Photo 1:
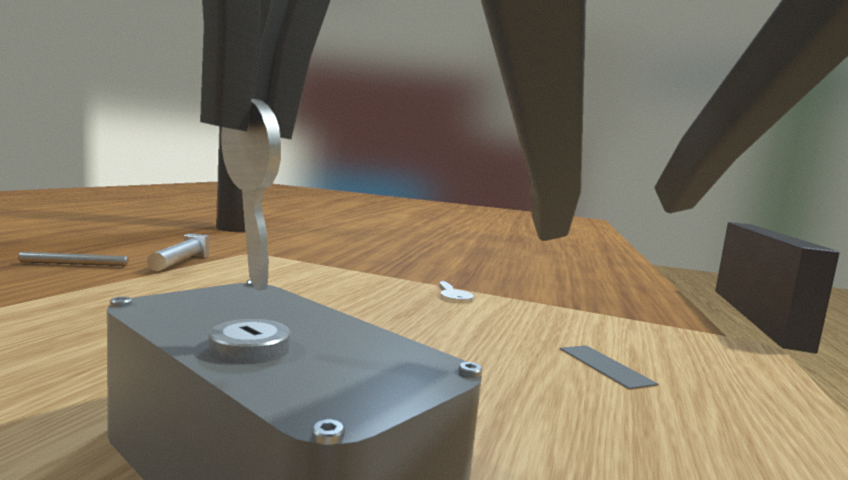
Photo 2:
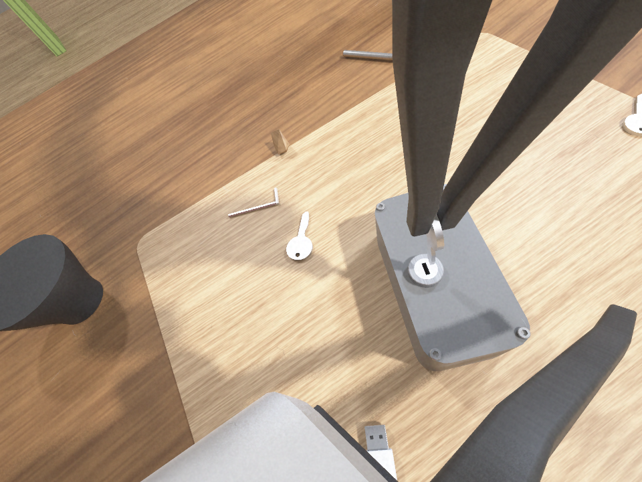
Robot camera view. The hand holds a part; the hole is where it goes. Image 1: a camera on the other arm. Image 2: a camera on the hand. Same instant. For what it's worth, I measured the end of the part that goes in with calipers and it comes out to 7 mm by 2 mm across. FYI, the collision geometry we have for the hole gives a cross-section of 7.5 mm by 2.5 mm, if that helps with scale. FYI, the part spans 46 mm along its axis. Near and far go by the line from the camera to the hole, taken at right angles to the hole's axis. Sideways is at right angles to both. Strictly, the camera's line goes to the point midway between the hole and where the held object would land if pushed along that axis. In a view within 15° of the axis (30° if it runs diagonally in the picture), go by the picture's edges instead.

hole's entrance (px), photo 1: (250, 330)
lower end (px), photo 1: (261, 289)
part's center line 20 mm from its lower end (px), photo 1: (254, 209)
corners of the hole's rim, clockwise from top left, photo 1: (238, 327), (247, 325), (263, 333), (254, 335)
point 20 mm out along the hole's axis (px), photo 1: (253, 253)
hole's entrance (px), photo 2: (425, 268)
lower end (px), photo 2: (431, 263)
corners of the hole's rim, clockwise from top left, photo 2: (421, 263), (425, 262), (430, 274), (426, 275)
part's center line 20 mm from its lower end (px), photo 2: (431, 244)
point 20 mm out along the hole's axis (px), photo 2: (429, 253)
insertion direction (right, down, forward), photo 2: [0.20, 0.47, 0.86]
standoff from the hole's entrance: 1.11 cm
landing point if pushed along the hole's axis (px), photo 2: (429, 270)
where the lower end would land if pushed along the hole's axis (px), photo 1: (259, 331)
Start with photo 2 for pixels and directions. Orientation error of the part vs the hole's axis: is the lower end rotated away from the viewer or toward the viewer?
toward
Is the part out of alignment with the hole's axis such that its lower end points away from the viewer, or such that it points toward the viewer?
toward
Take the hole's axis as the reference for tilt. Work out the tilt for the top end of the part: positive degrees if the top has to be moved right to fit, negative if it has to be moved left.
+6.3°
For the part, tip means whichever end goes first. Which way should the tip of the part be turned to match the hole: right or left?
Left
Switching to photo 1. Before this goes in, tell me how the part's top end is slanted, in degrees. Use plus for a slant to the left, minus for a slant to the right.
+6.3°
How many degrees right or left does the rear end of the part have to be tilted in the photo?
6.3° right.
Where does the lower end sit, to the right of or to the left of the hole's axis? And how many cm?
0.21 cm right
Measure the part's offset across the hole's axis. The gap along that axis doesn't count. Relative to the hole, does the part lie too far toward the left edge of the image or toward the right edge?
It lies too far toward the right edge.
